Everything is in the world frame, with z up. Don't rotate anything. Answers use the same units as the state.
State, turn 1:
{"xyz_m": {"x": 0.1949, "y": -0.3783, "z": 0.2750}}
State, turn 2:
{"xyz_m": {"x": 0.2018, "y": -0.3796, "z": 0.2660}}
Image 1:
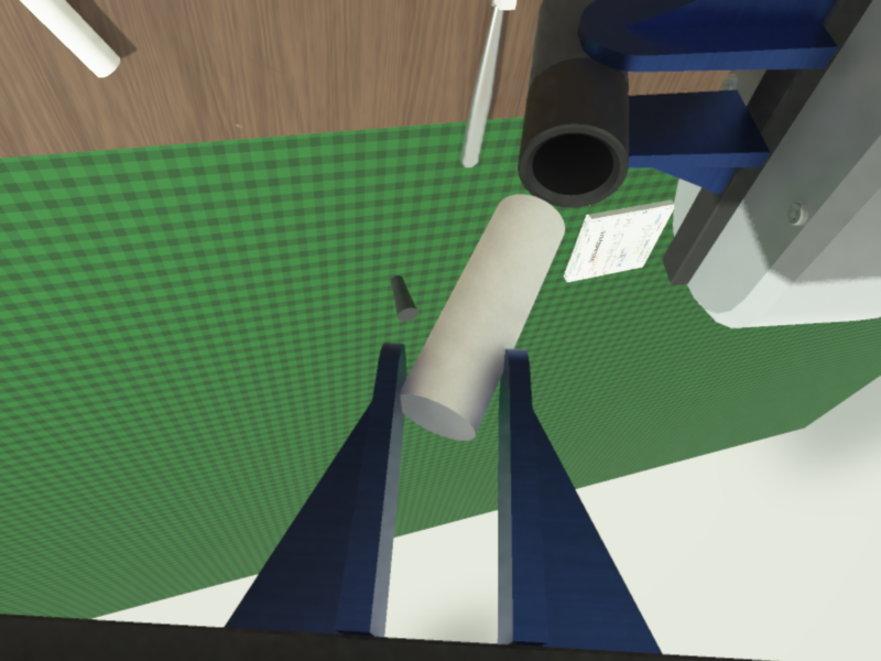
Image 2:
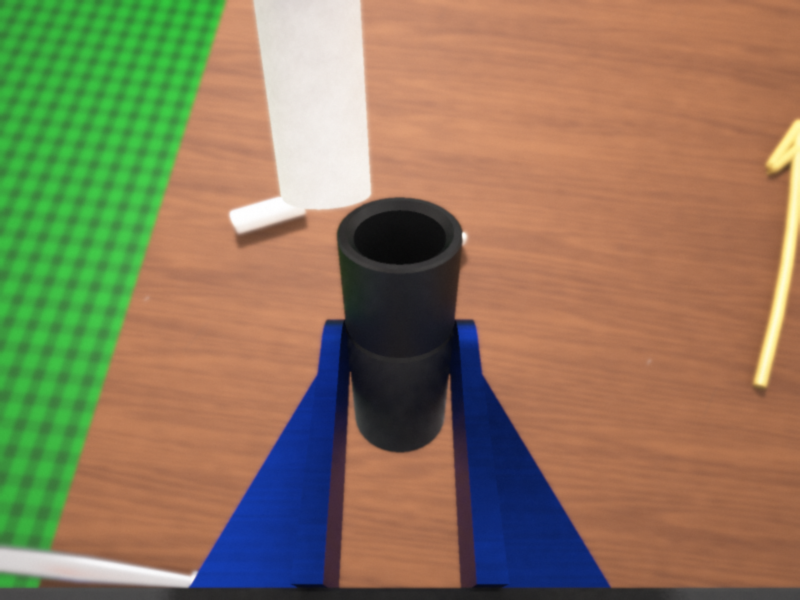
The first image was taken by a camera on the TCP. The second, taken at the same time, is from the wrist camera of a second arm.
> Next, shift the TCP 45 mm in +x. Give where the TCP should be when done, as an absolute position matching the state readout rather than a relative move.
{"x": 0.2468, "y": -0.3796, "z": 0.2660}

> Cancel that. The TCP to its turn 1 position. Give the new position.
{"x": 0.1949, "y": -0.3783, "z": 0.2750}
